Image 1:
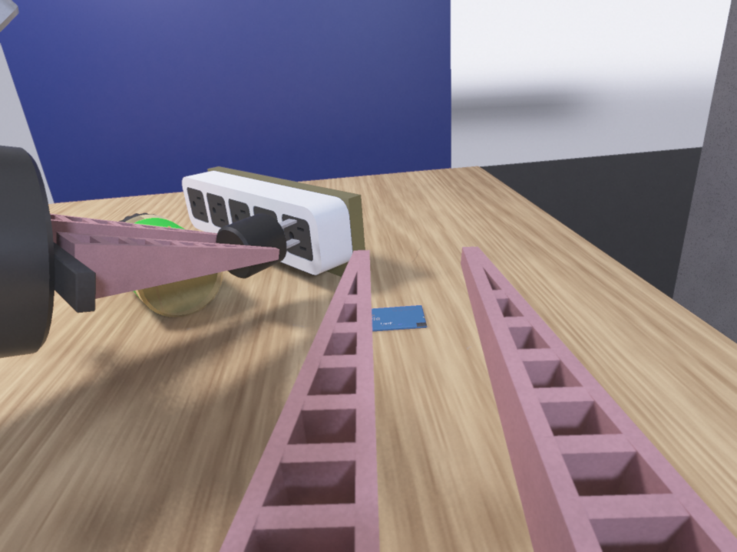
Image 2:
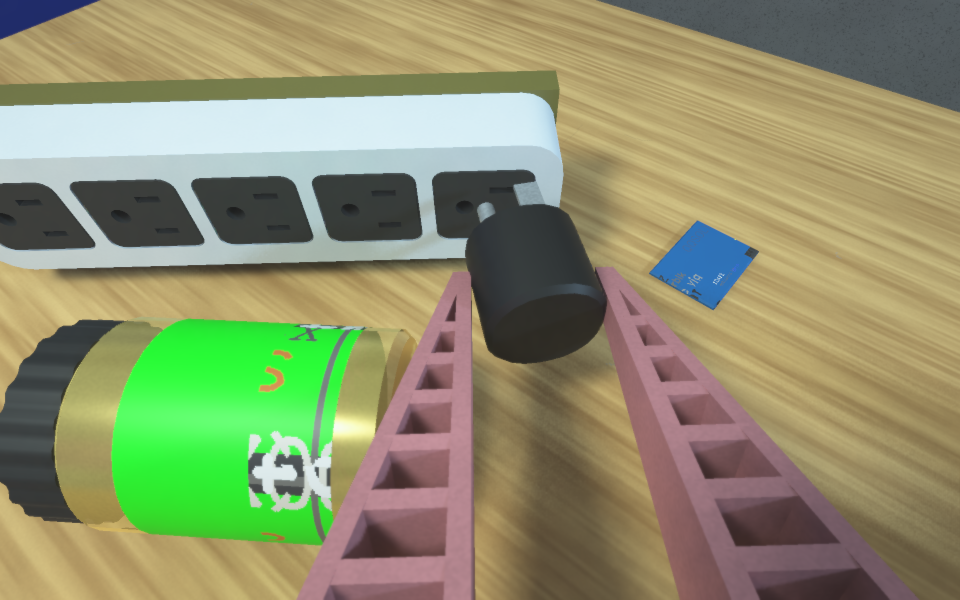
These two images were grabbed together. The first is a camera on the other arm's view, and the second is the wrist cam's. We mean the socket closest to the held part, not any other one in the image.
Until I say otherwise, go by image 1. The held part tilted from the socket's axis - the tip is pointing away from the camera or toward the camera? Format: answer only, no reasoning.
Away
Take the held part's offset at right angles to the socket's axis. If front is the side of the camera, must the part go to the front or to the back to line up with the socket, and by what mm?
To the back, 8.7 mm.
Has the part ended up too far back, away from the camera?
No
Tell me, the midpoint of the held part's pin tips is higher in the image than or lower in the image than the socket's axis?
Higher
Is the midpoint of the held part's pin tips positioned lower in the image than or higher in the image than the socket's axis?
Higher
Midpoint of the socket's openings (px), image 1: (296, 237)
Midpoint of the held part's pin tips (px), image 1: (288, 229)
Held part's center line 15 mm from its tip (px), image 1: (270, 237)
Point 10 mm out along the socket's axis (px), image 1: (283, 241)
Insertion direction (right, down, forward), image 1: [0.72, -0.33, 0.61]
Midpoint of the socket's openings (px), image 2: (484, 207)
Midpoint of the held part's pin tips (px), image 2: (505, 204)
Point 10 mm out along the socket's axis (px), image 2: (485, 230)
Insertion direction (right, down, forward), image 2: [-0.02, -0.79, 0.62]
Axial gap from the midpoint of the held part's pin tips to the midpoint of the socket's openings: 9.0 mm
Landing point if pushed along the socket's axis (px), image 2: (504, 183)
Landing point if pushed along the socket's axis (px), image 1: (300, 225)
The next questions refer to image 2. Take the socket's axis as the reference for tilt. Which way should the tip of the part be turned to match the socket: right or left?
Right
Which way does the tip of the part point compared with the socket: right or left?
Left
